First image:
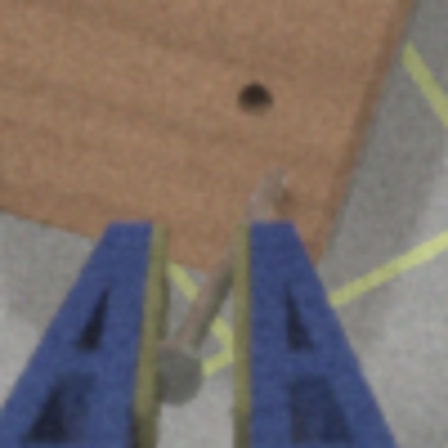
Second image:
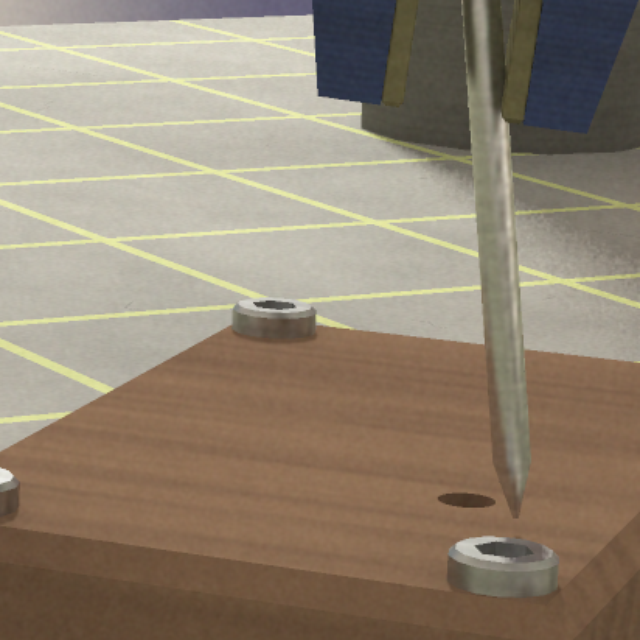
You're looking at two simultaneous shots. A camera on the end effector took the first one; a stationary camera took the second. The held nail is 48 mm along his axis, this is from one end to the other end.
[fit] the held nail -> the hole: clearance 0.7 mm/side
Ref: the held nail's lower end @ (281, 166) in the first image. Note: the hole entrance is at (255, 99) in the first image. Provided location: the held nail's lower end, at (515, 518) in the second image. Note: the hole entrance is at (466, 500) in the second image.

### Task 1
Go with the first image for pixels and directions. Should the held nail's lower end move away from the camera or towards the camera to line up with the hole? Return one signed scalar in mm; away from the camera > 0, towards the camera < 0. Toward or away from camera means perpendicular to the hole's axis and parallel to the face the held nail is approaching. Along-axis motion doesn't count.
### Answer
-7
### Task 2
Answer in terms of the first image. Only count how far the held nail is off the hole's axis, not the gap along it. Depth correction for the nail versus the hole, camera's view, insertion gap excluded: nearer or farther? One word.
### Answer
nearer
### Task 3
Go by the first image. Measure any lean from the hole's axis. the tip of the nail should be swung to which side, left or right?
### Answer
left
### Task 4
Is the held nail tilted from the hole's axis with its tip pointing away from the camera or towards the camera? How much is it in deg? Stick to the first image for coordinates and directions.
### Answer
3° away
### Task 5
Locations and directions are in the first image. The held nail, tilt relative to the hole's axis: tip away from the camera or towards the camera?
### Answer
Away
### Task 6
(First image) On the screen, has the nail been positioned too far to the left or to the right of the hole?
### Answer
It has been positioned too far to the right.
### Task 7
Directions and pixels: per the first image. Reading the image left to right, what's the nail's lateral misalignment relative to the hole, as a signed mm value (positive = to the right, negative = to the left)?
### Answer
+4 mm
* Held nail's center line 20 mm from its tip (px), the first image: (242, 239)
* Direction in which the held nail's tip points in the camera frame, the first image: [0.21, -0.35, 0.91]
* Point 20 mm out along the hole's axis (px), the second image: (484, 206)
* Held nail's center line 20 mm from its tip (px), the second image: (495, 211)
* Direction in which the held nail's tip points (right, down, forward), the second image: [0.09, 0.99, 0.10]
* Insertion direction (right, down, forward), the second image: [-0.02, 0.98, 0.19]
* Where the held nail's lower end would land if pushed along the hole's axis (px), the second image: (514, 532)
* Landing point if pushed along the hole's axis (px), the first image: (282, 162)
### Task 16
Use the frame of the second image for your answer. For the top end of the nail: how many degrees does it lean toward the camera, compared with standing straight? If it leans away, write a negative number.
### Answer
-4°
